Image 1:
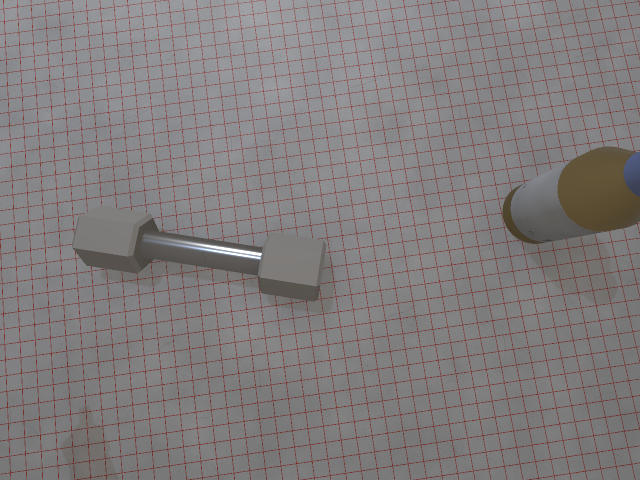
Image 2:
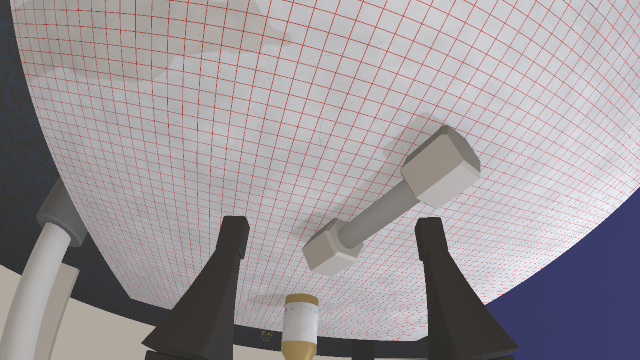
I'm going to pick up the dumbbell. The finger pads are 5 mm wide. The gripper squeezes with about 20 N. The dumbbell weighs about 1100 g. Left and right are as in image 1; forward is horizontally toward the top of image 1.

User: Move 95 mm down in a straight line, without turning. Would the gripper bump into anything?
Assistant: No.
